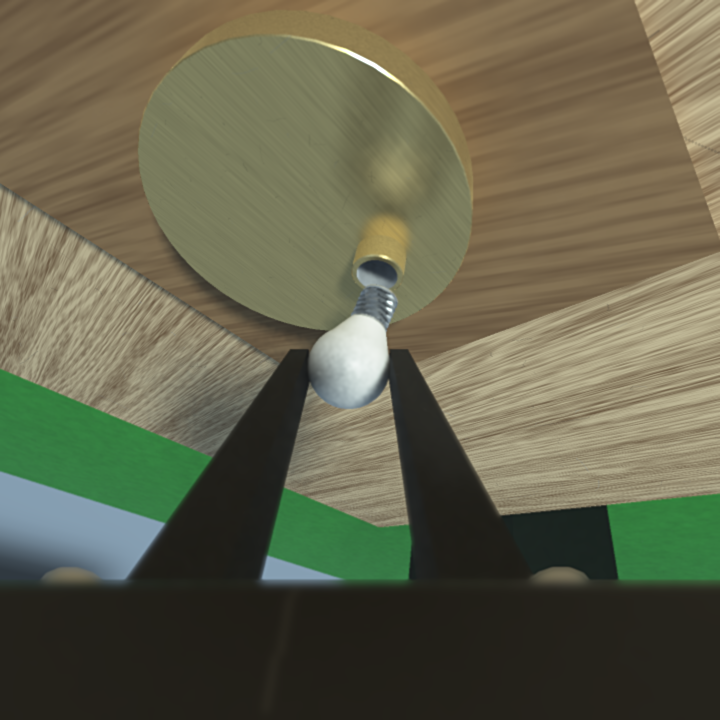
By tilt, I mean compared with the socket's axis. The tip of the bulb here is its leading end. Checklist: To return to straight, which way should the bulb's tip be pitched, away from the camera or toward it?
The tip should be pitched 9° away from the camera.
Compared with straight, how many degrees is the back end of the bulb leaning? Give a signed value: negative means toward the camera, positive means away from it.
+9°
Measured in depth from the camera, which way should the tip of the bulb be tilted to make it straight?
Away from the camera
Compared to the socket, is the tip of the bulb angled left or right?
Right.
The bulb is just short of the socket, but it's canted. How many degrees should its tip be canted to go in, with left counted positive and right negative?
+11°
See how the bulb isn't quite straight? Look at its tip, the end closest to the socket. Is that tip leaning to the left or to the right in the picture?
Right
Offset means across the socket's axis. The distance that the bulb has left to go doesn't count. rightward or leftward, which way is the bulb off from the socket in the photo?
rightward
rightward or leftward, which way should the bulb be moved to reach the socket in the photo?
leftward
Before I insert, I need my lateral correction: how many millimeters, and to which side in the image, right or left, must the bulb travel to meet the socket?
2.3 mm, left
